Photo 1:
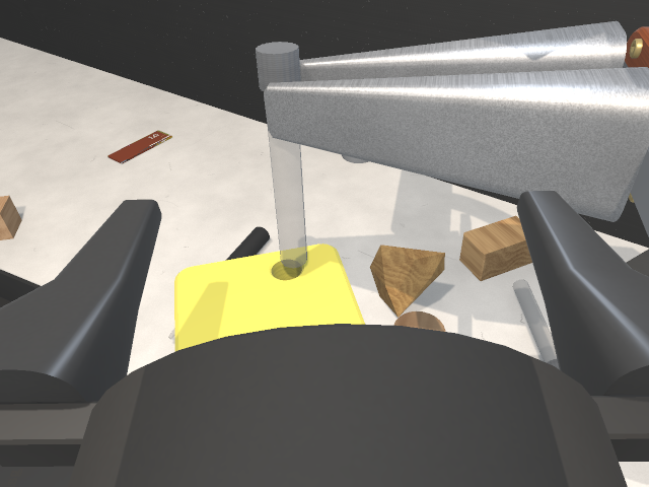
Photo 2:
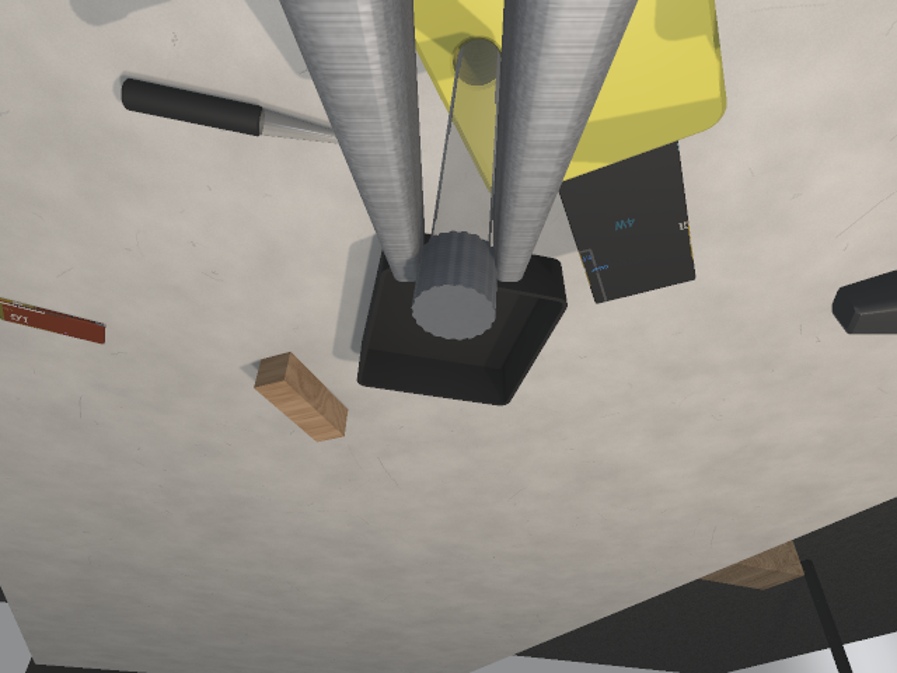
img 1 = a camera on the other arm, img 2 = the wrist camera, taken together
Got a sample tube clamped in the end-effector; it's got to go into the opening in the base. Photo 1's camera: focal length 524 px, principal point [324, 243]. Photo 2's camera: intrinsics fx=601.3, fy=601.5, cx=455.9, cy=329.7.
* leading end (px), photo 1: [294, 260]
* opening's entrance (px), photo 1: [286, 268]
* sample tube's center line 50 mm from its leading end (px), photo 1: [283, 130]
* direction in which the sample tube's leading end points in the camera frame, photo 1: [0.03, 0.81, 0.58]
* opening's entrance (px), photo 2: [477, 63]
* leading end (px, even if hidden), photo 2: [479, 59]
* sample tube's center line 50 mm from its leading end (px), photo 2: [464, 203]
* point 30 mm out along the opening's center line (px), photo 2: [480, 138]
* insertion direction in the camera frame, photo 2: [0.00, -0.77, 0.63]
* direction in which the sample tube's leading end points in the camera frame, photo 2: [0.07, -0.77, 0.63]
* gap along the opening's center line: 4.3 mm
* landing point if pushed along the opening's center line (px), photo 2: [478, 49]
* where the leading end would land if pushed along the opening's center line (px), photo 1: [295, 269]

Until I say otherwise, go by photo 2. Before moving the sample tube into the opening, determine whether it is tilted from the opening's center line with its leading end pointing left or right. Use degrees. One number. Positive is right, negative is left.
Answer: 4

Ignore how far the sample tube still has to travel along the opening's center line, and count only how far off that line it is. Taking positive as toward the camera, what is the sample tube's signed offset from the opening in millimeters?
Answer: +3.3 mm

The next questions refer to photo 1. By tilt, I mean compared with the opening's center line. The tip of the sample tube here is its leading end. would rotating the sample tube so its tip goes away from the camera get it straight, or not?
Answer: yes

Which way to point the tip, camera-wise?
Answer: Away from the camera.
